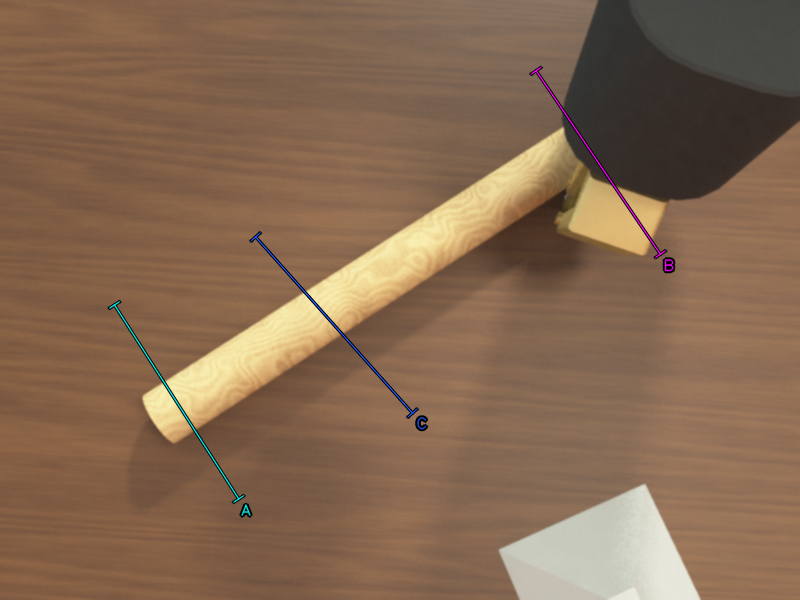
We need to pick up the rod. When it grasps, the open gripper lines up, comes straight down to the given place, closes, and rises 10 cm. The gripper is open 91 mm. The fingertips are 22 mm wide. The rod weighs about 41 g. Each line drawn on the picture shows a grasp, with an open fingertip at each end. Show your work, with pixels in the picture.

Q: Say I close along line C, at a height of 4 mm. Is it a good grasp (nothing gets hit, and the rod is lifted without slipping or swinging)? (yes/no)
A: Open fingertips: (255, 236) and (412, 413)
Way in: clear.
The fingers overlap it by 17 mm from their tips.
Width at the pads: 22 mm
Once gripped, the pads press on it head-on.
Weight: about 41 g
Center of mass: (398, 265), 33 mm horizontally from the middle of where it's gripped
The pads can hold that.
Answer: yes
